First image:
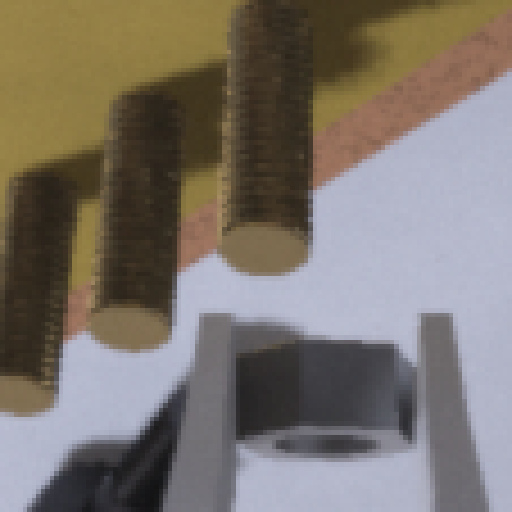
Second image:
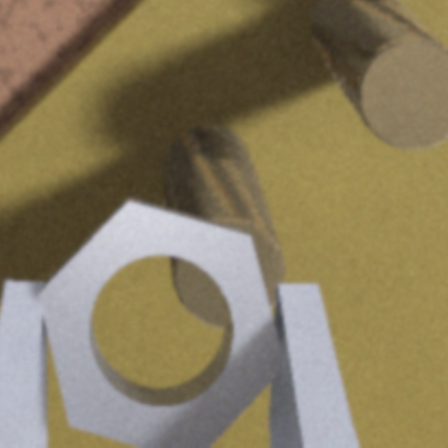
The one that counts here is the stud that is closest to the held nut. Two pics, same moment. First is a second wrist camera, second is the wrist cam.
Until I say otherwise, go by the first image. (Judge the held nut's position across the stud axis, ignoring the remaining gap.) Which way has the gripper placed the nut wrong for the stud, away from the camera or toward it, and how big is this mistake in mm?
Away from the camera, 0.9 mm.
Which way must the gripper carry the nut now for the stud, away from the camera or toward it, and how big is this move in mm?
Toward the camera, 0.9 mm.
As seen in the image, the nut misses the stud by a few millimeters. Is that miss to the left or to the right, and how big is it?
To the right, 6.4 mm
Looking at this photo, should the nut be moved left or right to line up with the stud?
It should be moved left.
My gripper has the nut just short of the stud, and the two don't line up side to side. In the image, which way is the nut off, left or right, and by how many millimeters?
Right, 6.4 mm
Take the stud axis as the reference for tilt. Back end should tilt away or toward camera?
toward
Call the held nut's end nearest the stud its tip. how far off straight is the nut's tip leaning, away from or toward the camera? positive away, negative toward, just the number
-15°
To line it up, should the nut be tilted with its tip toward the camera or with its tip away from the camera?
Tilt it 15° with its tip away from the camera.
